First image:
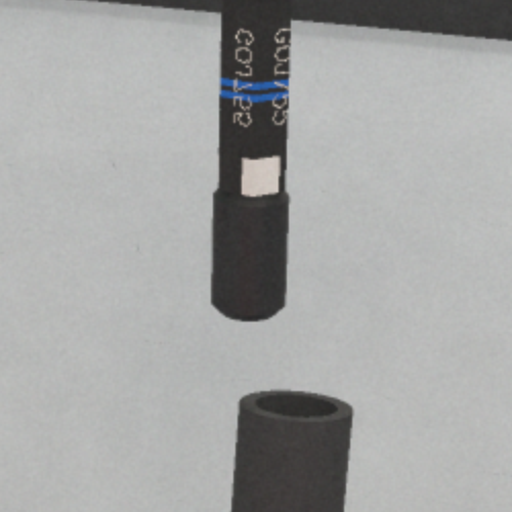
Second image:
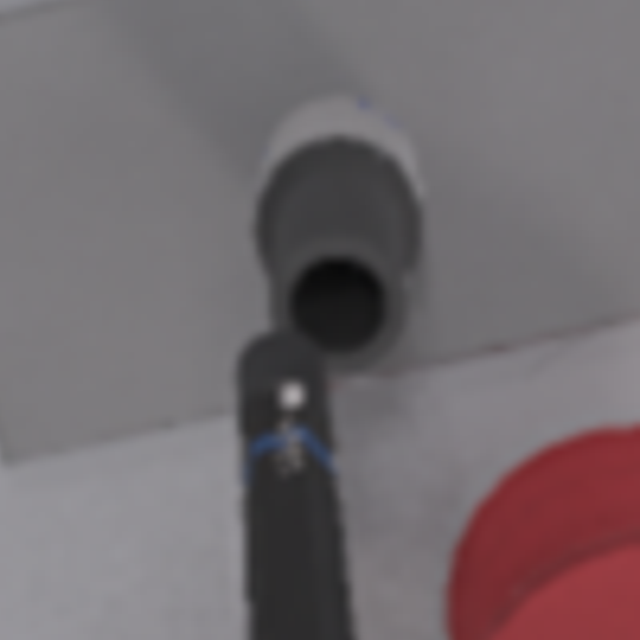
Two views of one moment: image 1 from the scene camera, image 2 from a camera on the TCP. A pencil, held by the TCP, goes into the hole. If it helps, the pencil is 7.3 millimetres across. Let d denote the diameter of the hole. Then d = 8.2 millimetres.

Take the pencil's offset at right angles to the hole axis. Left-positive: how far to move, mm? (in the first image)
-5.4 mm
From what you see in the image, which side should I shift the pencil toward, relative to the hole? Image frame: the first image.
The right
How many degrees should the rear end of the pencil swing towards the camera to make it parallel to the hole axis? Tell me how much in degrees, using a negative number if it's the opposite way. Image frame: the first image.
-7
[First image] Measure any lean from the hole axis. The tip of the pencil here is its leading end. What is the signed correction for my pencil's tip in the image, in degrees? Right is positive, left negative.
-3°
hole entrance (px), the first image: (296, 405)
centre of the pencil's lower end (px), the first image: (248, 312)
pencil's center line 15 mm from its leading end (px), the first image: (252, 161)
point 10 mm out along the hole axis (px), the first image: (304, 306)
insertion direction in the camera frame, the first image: [-0.07, 0.94, 0.32]
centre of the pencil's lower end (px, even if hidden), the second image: (280, 369)
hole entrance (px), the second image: (337, 305)
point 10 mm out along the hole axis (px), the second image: (337, 333)
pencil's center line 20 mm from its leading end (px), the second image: (288, 467)
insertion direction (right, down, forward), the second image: [0.00, -0.43, 0.90]
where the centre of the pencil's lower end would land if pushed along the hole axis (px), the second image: (282, 343)
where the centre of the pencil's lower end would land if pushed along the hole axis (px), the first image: (241, 400)
